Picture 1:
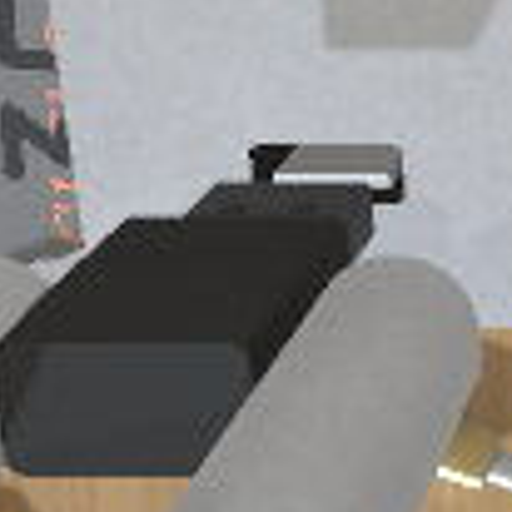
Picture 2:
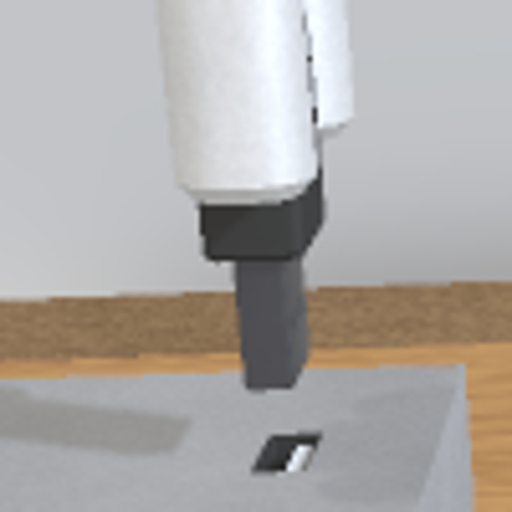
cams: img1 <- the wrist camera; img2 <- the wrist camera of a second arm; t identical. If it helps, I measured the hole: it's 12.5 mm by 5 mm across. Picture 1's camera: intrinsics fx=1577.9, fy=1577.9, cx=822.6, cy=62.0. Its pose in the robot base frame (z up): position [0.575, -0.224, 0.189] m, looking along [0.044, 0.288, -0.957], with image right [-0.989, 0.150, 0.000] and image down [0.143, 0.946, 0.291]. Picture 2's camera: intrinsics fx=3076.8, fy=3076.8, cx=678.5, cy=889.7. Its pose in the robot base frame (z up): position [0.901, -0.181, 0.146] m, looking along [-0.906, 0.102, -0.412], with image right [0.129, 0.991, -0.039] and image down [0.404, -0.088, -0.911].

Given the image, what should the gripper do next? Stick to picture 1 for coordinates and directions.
It's lined up and straight, so guide it straight in.
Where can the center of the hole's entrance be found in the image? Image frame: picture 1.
[327, 174]
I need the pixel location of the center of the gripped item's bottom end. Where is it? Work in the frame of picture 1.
[296, 207]
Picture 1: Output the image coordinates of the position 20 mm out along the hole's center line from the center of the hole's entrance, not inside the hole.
[242, 276]
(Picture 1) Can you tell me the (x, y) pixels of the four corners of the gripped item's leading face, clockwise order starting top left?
[215, 180], [371, 180], [375, 234], [222, 234]
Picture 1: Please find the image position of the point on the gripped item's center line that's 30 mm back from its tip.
[135, 399]
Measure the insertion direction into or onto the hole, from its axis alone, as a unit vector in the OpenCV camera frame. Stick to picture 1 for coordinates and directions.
[0.00, -0.29, 0.96]
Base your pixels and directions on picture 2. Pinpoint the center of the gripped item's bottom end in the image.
[278, 373]
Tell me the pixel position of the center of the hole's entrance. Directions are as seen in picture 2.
[287, 452]
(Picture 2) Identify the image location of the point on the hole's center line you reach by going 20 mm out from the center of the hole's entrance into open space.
[266, 236]
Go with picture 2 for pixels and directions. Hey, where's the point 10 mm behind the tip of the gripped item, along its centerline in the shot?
[268, 264]
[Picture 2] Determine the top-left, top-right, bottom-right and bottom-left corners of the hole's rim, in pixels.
[269, 434], [322, 433], [305, 471], [250, 473]
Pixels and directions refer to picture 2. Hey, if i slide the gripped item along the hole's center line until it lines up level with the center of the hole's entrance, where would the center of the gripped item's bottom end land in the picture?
[286, 453]
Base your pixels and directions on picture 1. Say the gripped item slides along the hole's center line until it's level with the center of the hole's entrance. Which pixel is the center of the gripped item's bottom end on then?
[325, 173]
